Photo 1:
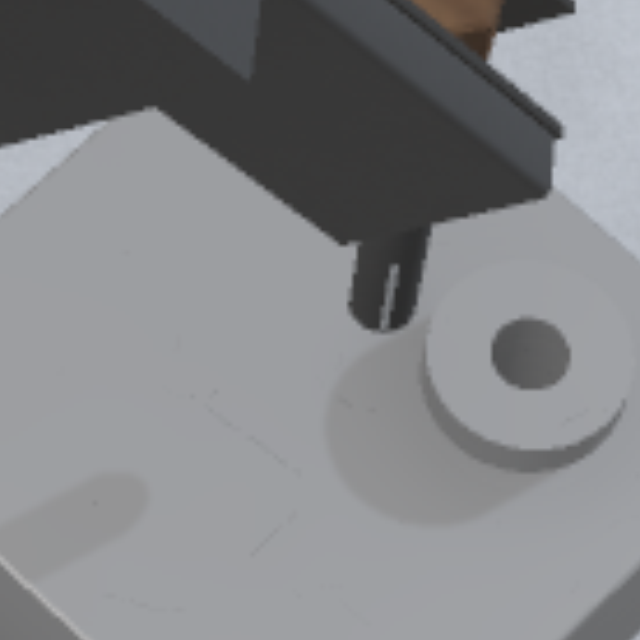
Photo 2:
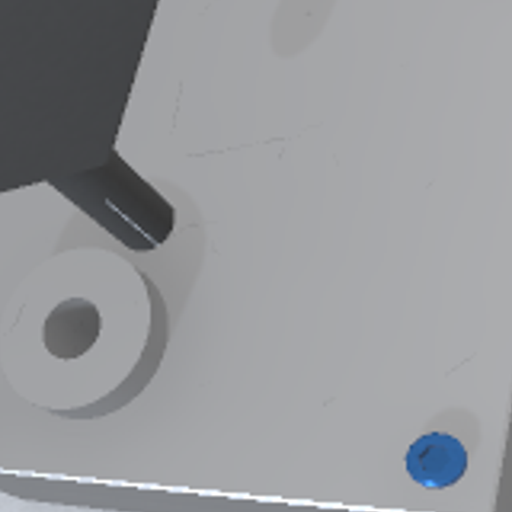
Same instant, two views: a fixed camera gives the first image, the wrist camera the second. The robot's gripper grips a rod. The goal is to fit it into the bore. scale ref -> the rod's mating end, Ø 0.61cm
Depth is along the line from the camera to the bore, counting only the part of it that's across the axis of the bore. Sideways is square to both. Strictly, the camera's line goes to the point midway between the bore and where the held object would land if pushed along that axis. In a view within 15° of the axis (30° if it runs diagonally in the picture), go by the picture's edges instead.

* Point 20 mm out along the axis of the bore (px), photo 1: (559, 257)
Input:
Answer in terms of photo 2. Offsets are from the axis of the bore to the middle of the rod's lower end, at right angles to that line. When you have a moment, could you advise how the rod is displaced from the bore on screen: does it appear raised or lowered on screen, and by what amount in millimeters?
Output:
Raised, 13.5 mm
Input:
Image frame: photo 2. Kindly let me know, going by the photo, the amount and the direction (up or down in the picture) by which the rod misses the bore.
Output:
Up, 13.5 mm
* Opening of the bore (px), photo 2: (71, 328)
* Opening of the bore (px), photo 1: (530, 354)
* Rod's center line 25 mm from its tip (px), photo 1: (405, 173)
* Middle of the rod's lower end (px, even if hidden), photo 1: (381, 306)
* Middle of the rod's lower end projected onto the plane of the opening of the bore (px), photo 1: (373, 340)
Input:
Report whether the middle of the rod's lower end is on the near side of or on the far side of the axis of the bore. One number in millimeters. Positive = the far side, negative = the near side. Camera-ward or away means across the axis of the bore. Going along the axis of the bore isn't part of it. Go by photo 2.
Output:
-4.6
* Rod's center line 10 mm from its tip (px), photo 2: (110, 191)
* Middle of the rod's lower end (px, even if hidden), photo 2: (149, 225)
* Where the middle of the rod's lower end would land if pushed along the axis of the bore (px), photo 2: (176, 248)
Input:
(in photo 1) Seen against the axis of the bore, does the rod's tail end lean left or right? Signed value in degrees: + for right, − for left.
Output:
-1
